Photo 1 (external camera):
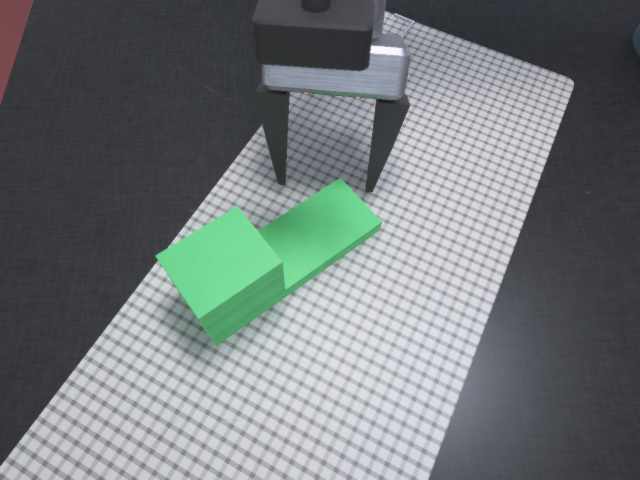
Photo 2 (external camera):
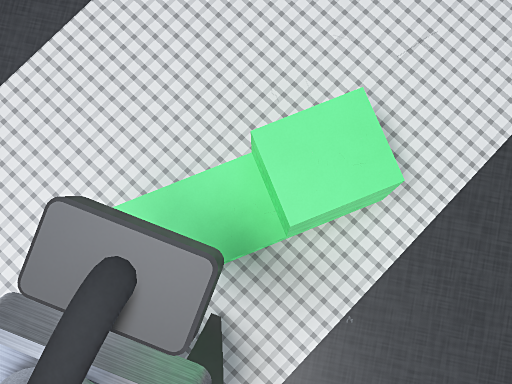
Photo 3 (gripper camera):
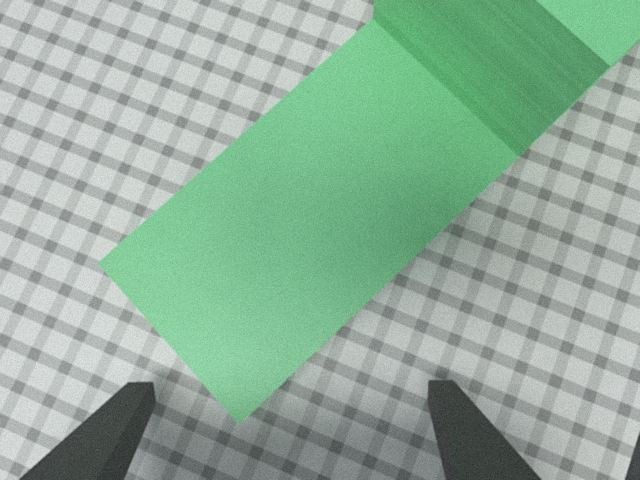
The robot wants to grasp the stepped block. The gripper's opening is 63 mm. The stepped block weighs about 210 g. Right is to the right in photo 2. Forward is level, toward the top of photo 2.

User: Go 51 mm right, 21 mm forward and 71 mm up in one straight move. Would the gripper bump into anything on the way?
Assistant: No.
